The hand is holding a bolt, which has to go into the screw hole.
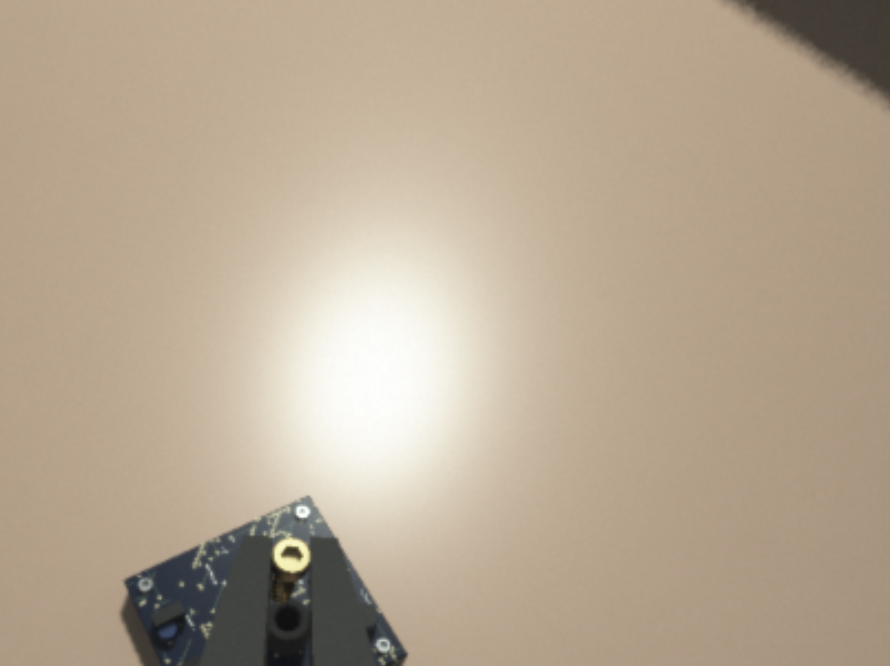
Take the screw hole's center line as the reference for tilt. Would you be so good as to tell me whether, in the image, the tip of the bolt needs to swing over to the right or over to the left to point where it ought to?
It needs to swing 6° over to the right.
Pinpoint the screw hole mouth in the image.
(287, 618)
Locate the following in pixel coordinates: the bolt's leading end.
(280, 593)
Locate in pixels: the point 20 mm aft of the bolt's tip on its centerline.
(289, 561)
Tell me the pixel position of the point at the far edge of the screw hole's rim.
(287, 606)
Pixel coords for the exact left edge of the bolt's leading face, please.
(269, 592)
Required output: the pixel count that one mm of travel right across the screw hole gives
3.6
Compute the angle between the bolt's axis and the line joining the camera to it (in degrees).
22 degrees
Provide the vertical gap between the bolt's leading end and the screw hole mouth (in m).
0.019 m
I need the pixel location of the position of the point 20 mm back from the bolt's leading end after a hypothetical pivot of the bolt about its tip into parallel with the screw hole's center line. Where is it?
(280, 560)
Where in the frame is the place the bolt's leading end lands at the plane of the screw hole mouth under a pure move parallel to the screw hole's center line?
(280, 619)
